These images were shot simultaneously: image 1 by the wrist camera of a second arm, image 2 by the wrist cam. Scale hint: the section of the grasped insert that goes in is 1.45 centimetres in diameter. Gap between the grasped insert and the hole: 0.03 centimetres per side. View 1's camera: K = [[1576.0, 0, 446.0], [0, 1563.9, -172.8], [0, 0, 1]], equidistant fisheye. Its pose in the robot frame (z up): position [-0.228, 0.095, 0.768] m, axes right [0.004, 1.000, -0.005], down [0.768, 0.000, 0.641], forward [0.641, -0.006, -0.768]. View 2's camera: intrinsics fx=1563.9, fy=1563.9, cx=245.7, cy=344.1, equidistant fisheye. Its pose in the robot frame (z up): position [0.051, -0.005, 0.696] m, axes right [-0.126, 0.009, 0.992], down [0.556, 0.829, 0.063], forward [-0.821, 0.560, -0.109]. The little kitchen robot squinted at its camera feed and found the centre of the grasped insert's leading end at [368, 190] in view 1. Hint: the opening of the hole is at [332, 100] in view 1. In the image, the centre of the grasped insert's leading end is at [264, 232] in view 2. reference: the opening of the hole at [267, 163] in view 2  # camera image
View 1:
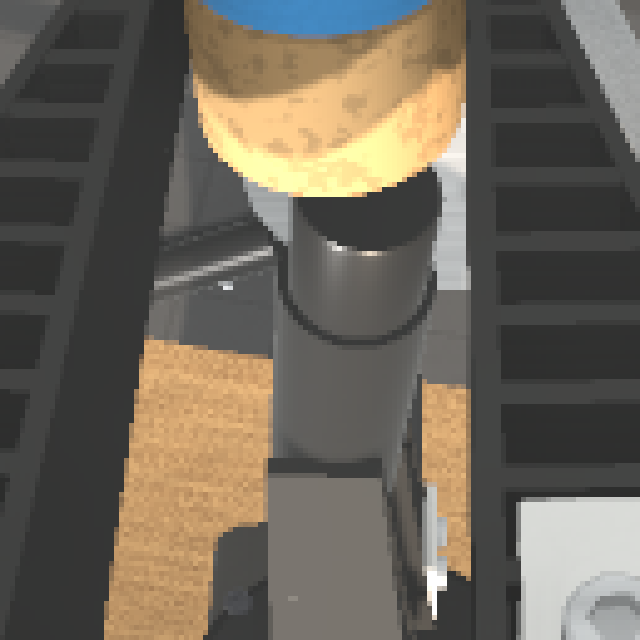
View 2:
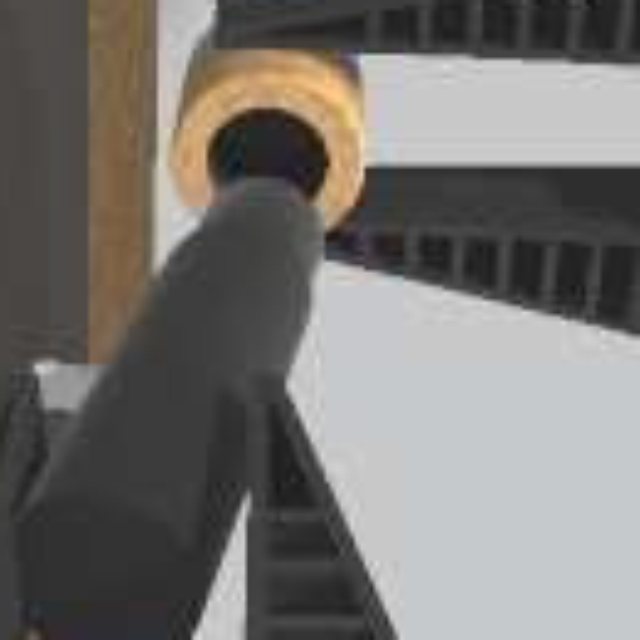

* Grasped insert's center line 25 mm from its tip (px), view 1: [352, 312]
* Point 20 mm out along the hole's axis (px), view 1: [343, 240]
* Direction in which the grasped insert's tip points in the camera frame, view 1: [0.11, -0.72, -0.69]
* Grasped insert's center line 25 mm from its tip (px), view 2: [220, 327]
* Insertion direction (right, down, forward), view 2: [0.05, -0.56, 0.83]
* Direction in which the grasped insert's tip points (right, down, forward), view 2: [0.19, -0.45, 0.87]
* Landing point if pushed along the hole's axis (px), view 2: [268, 183]
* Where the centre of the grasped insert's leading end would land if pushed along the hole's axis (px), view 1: [363, 102]
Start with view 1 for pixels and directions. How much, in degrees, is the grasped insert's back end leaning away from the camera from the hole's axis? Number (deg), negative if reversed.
9
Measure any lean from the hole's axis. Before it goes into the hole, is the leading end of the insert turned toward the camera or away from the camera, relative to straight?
toward
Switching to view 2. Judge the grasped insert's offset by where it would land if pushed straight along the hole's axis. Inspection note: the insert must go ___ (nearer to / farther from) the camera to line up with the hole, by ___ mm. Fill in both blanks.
Nearer to, 2.8 mm
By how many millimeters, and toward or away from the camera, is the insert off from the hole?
2.8 mm away from the camera.
